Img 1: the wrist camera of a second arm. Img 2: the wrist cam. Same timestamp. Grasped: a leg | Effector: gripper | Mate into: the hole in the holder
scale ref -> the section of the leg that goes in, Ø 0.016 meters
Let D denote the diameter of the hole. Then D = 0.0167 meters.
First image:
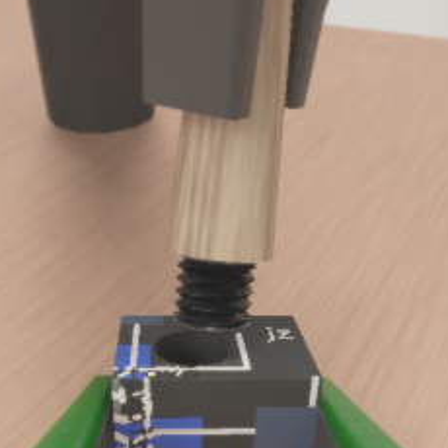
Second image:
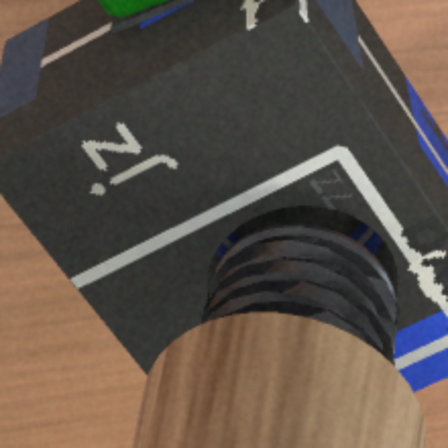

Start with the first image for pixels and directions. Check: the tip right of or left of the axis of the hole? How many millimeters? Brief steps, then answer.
Tip at [210, 324], hole at [193, 347]
Gap along the axis ≈ 6.1 mm
Pushed straight in, it lands at [209, 351]
Its miss has a component of 16.7 px right
Scale that way ≈ 4.74 px/mm
Offset = 16.7 / 4.74 = 3.5 mm
Answer: Right, 3.5 mm

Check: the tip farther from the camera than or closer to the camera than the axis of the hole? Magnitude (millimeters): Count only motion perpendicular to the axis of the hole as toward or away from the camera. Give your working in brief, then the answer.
The first image: tip at [210, 324], hole at [193, 347]
The second image: tip at [304, 296], hole at [302, 283]
Let g be the gap along the axis, d the offset away from the first image's camera, and s the offset to the right in the first image
s ≈ 3.5 mm
In the first image it looks 4.8 mm out along the axis: 0.9 g + 0.44 d - 0.01 s = 4.8
In the second image it looks 0.1 mm across the axis (right is positive): -0.93 d - 0.38 s = 0.1
Solving: g = 6.1 mm, d = -1.5 mm
Answer: Closer, 1.5 mm

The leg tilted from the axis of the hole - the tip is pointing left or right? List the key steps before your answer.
Tip at [210, 324]
30 mm back along its center line: [227, 168]
If it were straight, that would be at [215, 170]
The difference has a component of 12.3 px right
At about 5.48 px/mm, that's 12.3 / 5.48 = 2.2 mm
Its tail end leans asin(2.2 / 30) = 4° that way, so its tip points left
Answer: Left

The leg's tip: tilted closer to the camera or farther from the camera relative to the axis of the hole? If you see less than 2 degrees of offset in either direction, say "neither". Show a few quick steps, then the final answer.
If it were straight, the leg would be seen about 66° from end-on
It's seen about 75° from end-on
Its tail end leans 75 - 66 = 9° farther from the camera, so its tip points closer to the camera
Answer: Closer
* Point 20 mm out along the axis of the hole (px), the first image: [194, 255]
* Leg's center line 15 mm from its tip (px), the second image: [281, 430]
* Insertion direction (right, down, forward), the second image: [0.00, -0.41, 0.91]
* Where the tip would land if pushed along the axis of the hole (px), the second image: [300, 248]
